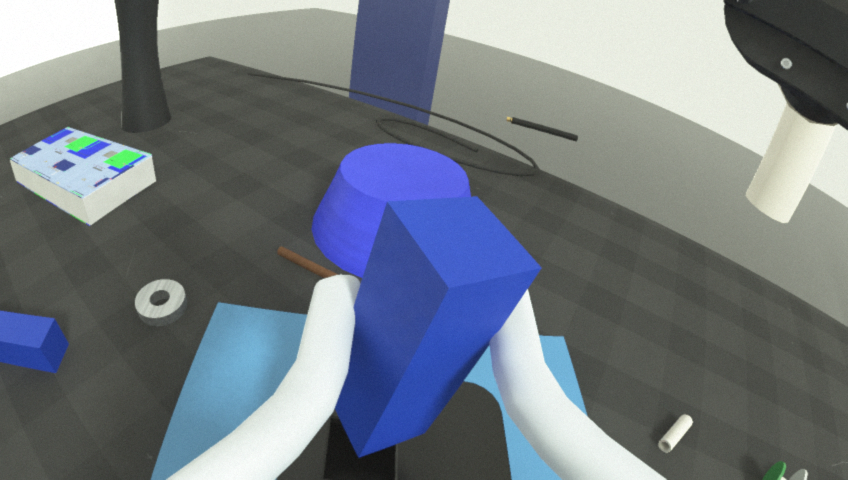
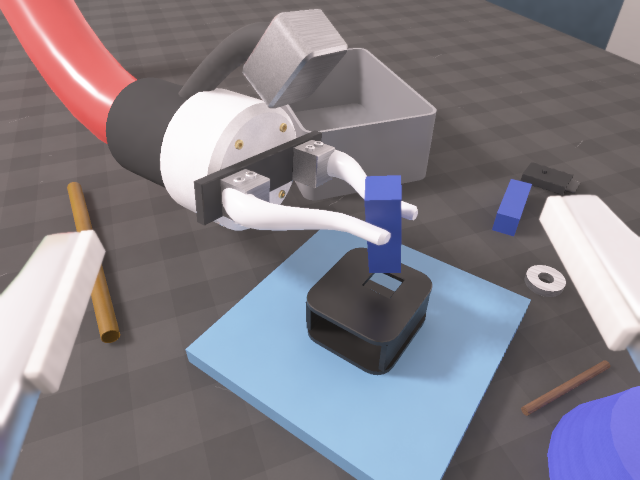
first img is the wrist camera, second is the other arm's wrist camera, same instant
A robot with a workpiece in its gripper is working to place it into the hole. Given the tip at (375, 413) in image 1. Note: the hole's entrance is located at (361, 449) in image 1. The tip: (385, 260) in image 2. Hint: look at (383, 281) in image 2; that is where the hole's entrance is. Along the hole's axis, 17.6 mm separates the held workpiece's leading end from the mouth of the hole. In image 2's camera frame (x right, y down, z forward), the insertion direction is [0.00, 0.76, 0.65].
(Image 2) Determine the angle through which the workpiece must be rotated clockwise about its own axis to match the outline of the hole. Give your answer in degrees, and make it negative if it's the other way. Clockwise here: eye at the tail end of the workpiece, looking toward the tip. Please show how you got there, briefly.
Across its tip, its midline runs from (369, 261) to (400, 260)
Matched to the hole, that would run from (371, 255) to (398, 266)
So it's rolled about 30° counterclockwise
Answer: 30
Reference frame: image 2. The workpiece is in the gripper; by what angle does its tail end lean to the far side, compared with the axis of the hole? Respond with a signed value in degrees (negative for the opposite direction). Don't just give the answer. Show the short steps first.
Tip at (385, 260)
50 mm back along its center line: (382, 187)
If it were straight, that would be at (394, 179)
The difference has a component of 8.5 px to the near side
At about 1.25 px/mm, that's 8.5 / 1.25 = 6.8 mm
Its tail end leans asin(6.8 / 50) = 8° that way, so its tip points to the far side
Answer: -8
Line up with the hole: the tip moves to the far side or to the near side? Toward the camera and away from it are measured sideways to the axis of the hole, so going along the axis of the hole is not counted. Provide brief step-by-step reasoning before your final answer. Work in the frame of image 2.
Image 2: tip at (385, 260), hole at (383, 281)
Image 1: tip at (375, 413), hole at (361, 449)
Let g be the gap along the axis, d the offset away from image 2's camera, and s the offset to the right in image 2
s ≈ -0.4 mm
In image 2 it looks 10.8 mm out along the axis: 0.71 g + 0.71 d = 10.8
In image 1 it looks 2.4 mm across the axis (right is positive): -0.9 d - 0.43 s = 2.4
Solving: g = 17.7 mm, d = -2.5 mm
Answer: far side
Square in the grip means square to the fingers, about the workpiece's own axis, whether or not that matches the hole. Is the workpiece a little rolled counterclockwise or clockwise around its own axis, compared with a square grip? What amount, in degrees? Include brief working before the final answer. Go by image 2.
Across its tip, its midline runs from (369, 261) to (400, 260)
Square in the fingers, that would run from (371, 255) to (398, 266)
So it's rolled about 30° counterclockwise
Answer: 30° counterclockwise
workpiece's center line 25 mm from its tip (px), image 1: (409, 347)
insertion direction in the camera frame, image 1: [-0.15, 0.80, 0.59]
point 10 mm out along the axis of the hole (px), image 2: (384, 268)
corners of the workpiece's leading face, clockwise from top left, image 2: (369, 249), (400, 249), (400, 273), (369, 273)
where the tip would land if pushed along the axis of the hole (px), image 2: (382, 284)
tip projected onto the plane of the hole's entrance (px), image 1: (371, 448)
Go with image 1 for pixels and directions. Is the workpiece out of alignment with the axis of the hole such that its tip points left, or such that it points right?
left
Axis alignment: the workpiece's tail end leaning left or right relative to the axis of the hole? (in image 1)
right
